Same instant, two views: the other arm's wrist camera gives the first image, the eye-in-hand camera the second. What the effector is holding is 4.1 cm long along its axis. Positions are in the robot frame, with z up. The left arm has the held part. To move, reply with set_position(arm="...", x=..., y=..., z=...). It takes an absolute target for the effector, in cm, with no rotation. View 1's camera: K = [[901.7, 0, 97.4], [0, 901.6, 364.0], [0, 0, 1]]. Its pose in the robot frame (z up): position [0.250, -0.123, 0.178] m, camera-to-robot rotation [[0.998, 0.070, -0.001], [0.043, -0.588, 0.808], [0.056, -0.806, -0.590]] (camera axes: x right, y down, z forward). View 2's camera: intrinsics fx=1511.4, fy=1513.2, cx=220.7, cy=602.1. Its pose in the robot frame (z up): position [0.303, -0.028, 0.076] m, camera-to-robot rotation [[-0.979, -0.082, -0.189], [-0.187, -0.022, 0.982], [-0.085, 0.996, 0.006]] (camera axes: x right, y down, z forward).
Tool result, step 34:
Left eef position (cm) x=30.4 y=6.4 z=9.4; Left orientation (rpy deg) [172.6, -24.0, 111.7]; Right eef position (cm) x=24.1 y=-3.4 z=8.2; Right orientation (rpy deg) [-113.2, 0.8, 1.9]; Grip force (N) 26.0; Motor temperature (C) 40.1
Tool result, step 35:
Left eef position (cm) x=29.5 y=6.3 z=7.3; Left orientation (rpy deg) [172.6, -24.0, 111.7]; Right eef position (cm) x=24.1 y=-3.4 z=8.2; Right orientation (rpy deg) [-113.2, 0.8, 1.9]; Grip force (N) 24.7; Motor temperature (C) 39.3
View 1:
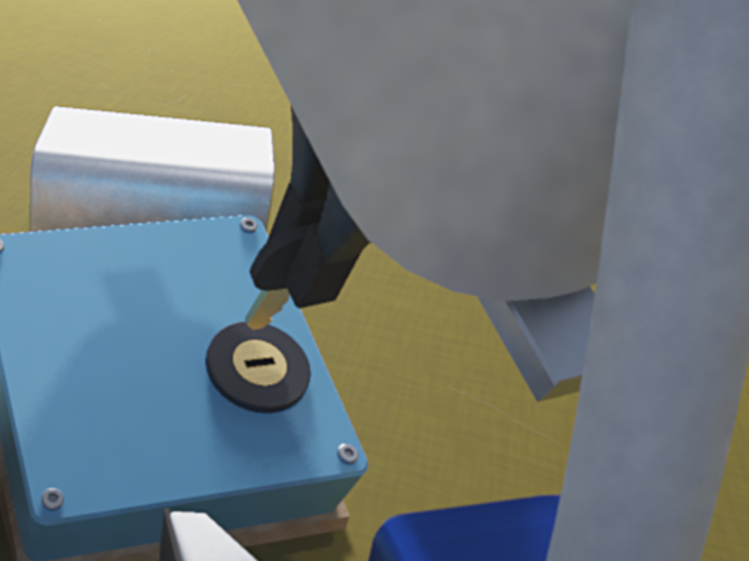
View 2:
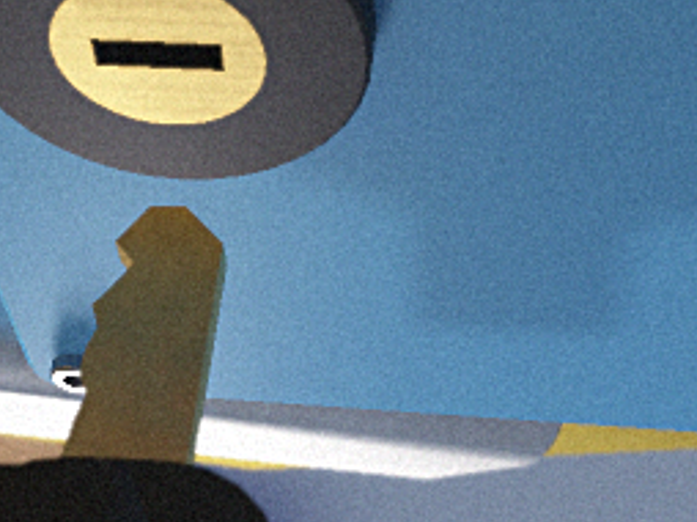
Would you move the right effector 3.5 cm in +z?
set_position(arm="right", x=24.1, y=-3.4, z=11.7)
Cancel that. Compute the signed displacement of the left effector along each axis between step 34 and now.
x=-0.9 y=-0.1 z=-2.1
